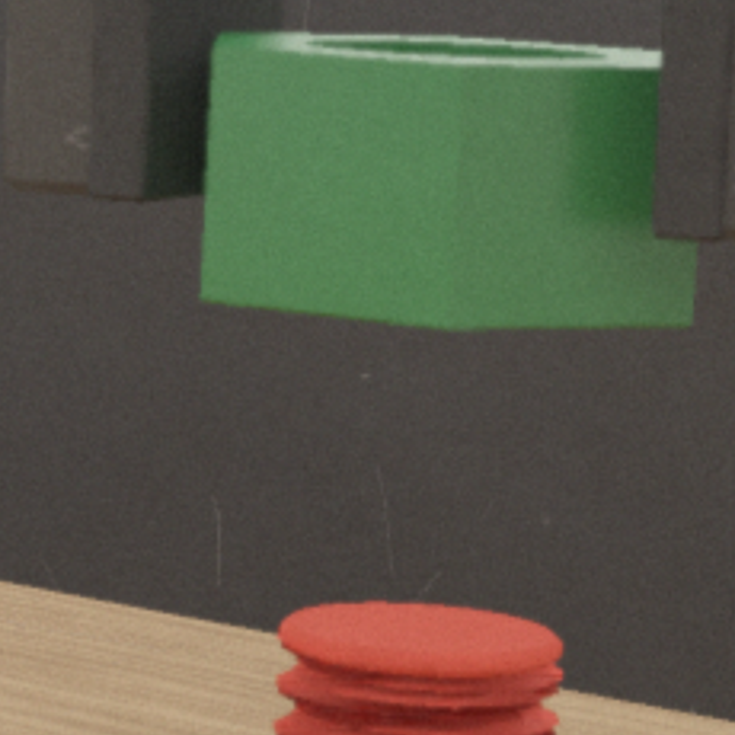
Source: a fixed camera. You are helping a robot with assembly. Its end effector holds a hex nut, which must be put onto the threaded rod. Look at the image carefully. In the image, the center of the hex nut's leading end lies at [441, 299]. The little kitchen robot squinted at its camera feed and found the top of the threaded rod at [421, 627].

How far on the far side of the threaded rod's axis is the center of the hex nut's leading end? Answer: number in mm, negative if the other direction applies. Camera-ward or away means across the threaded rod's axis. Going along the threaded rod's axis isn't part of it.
0

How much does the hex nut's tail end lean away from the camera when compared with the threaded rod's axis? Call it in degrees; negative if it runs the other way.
0

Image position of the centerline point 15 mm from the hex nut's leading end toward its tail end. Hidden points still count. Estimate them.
[452, 116]

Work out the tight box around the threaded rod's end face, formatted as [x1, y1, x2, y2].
[289, 603, 554, 653]

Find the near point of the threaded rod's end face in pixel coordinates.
[419, 652]

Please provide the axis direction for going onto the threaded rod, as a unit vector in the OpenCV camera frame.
[-0.04, 0.99, 0.13]

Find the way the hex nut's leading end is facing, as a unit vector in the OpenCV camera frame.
[-0.04, 0.99, 0.13]

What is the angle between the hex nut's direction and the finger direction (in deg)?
1

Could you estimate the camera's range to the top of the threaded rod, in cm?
35.2 cm

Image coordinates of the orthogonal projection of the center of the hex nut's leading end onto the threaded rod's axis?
[440, 299]

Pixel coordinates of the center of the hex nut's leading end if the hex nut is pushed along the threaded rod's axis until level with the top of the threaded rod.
[421, 627]
